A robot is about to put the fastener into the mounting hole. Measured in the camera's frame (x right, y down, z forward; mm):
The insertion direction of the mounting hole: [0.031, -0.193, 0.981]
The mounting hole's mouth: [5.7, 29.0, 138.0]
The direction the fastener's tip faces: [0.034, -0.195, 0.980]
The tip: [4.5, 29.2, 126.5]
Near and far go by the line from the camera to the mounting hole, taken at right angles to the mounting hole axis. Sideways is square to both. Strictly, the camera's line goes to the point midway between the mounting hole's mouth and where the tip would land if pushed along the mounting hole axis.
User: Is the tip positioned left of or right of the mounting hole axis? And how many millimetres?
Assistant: left, 0.8 mm
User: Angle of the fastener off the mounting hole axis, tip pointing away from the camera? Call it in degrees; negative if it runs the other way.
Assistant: 0
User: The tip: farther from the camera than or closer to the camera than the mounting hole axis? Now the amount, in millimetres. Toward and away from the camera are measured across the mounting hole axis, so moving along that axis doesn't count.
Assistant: closer, 2.0 mm
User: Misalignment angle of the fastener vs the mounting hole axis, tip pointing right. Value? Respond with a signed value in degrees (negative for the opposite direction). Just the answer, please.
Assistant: 0
